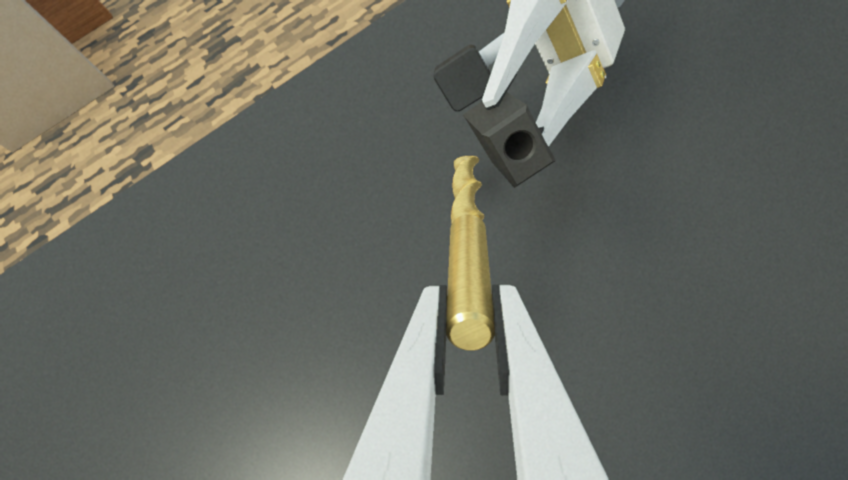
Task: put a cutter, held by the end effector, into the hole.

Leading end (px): (466, 161)
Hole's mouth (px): (519, 146)
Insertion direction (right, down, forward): [-0.16, -0.47, 0.87]
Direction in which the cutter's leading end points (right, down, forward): [0.07, -0.48, 0.87]
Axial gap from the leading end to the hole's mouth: 3.9 mm
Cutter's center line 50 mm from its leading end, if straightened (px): (496, 202)
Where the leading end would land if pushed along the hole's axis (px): (464, 158)
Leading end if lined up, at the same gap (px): (522, 149)
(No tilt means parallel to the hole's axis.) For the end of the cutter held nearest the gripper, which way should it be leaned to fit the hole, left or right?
right
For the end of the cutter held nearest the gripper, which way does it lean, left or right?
left
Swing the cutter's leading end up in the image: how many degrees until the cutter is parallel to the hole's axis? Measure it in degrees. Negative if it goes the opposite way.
-1
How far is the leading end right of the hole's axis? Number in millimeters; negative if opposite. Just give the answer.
-27.9
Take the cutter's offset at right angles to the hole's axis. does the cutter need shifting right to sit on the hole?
yes
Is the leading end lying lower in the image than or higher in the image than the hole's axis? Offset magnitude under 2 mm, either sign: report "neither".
Lower
